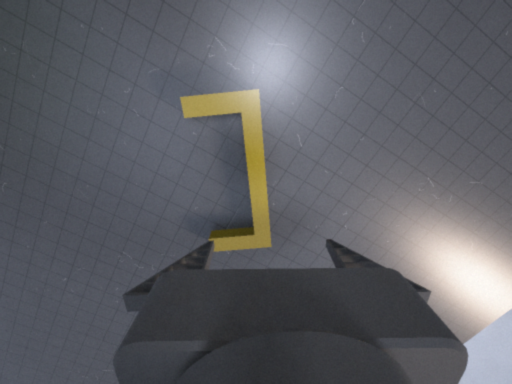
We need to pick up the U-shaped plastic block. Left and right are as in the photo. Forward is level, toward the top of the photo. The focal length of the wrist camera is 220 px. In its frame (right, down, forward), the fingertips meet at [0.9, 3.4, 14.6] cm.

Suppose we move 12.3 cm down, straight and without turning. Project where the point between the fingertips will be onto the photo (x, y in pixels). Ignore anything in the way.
[263, 182]

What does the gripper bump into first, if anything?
The table
